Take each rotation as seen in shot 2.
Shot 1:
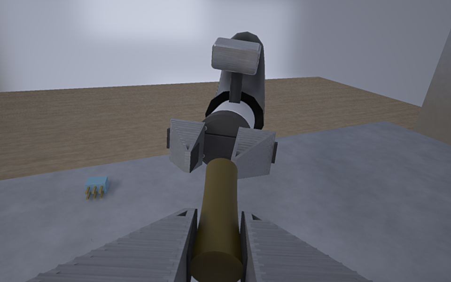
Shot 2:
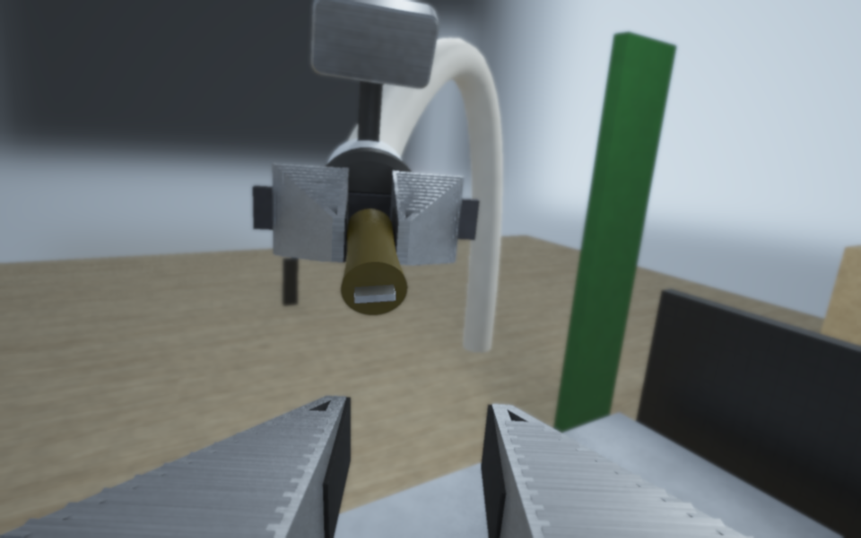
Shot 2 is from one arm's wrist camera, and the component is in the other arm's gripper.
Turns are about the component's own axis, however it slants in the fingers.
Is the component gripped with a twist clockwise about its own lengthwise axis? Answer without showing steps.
No
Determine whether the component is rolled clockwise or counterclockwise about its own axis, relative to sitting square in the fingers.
Counterclockwise
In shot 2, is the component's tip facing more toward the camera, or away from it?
Toward
